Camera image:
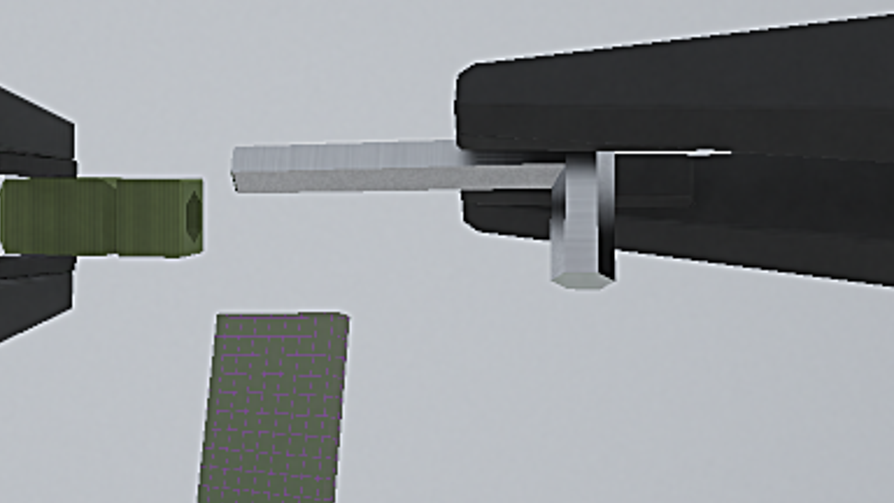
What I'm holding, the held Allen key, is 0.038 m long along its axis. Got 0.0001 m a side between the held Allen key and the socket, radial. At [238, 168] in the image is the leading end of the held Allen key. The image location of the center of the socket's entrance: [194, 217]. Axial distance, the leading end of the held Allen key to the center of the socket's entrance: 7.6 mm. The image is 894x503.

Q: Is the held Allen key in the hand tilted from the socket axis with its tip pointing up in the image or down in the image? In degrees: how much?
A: 1.4° down
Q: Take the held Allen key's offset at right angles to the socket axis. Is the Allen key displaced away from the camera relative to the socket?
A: No
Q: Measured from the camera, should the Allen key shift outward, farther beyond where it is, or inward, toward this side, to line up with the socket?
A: Outward
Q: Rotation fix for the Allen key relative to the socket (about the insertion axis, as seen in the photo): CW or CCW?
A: CCW
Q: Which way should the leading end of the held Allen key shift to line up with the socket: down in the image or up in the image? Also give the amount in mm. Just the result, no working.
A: 5.4 mm down
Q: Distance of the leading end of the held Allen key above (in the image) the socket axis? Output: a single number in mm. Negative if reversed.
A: 5.4
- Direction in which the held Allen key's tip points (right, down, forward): [-0.94, 0.02, 0.34]
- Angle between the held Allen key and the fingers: 3.5°
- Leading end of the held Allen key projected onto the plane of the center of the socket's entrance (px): [171, 168]
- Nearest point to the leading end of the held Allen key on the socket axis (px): [257, 217]
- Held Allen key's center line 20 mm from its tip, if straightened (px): [425, 169]
